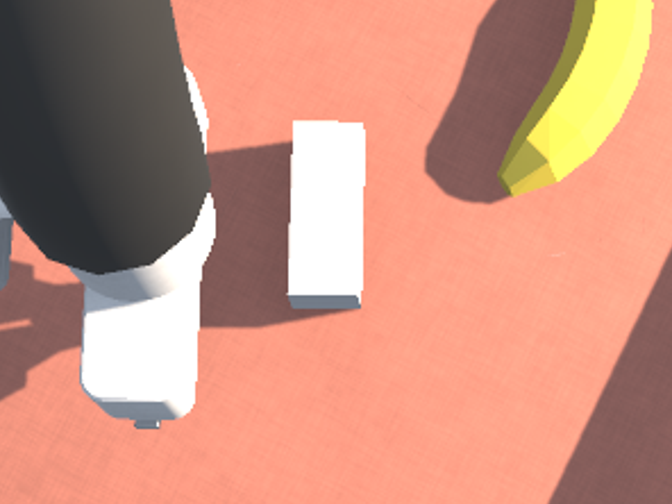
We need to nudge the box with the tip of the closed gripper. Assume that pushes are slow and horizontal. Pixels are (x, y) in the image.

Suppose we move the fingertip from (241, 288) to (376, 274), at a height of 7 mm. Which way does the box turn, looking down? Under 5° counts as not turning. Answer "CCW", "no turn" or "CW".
CCW
